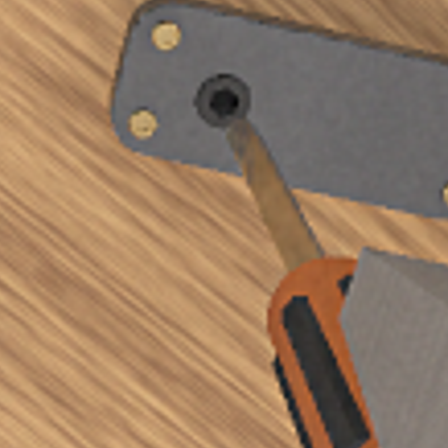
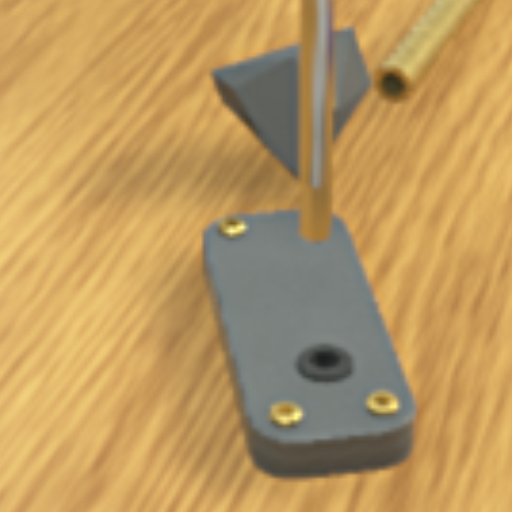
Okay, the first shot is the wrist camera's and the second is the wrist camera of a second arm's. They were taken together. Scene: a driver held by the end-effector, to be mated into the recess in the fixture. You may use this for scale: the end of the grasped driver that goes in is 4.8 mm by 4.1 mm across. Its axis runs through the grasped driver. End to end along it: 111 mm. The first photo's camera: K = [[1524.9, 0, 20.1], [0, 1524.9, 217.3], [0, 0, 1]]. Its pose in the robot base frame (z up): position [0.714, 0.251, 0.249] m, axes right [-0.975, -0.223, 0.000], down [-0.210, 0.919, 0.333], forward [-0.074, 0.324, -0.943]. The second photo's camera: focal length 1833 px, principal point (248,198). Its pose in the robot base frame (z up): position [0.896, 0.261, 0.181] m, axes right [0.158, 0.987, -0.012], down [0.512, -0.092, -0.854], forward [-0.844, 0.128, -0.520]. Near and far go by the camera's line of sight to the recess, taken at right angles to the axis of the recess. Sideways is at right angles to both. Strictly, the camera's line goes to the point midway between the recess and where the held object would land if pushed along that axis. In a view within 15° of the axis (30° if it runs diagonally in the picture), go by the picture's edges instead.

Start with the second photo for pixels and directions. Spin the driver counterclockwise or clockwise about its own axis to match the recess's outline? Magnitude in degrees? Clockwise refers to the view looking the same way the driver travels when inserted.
Hard to tell from this view: probably between 17 deg clockwise and 17 deg counterclockwise. I'd look again from closer, or from another side.
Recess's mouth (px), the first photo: (224,102)
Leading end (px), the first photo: (241,131)
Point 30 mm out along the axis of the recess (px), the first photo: (250,157)
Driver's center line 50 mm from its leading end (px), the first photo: (299,251)
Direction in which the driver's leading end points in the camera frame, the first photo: [0.00, -0.33, 0.94]
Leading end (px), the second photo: (315,235)
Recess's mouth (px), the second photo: (325,359)
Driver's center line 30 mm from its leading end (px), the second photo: (317,57)
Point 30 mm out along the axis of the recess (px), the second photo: (327,196)
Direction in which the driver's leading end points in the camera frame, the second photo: [0.01, 0.85, 0.52]
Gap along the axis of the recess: 24.0 mm
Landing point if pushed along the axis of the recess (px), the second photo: (314,364)
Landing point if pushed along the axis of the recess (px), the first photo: (221,90)

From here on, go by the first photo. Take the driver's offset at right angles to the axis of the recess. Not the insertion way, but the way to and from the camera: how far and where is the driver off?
2.1 mm too close to the camera

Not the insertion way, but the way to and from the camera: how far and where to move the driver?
2.1 mm farther from the camera
